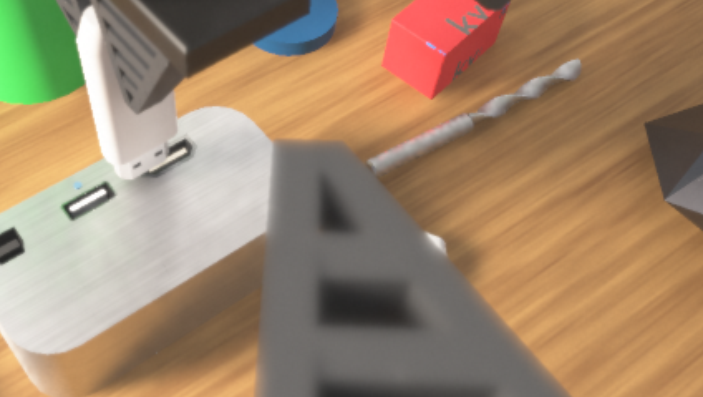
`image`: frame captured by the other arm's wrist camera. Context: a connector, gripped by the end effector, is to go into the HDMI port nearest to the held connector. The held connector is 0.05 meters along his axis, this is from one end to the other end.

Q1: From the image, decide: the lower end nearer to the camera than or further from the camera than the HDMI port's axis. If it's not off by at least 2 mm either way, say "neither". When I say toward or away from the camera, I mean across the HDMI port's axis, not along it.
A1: Nearer
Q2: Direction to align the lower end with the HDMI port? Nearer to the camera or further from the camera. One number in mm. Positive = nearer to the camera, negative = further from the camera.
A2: -3.5
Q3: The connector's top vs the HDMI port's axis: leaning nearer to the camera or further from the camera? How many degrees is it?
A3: Further, 2°
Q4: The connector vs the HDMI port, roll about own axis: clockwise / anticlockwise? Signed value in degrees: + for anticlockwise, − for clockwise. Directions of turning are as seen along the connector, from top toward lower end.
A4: +1
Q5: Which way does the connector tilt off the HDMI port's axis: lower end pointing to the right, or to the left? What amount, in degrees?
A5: Right, 1°
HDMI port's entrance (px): (167, 158)
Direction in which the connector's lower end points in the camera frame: [-0.01, 0.56, 0.83]
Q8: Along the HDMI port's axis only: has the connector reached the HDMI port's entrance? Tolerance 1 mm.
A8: No
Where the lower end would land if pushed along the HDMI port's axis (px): (145, 171)
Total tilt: 2°
